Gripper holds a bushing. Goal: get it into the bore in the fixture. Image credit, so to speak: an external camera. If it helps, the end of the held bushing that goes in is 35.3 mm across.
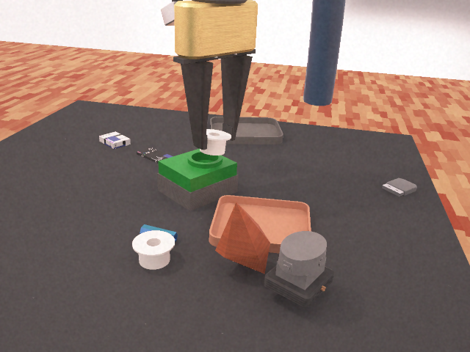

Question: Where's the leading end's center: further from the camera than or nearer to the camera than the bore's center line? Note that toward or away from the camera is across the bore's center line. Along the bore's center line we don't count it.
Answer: Nearer
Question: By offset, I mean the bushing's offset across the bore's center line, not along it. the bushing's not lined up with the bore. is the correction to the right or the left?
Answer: to the left
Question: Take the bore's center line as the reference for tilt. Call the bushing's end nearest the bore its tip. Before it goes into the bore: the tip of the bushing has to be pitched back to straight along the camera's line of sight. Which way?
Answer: Away from the lens
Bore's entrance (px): (205, 157)
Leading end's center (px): (212, 151)
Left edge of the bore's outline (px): (191, 156)
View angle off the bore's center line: 66°
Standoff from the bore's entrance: 18.5 mm
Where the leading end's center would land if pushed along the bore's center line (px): (212, 163)
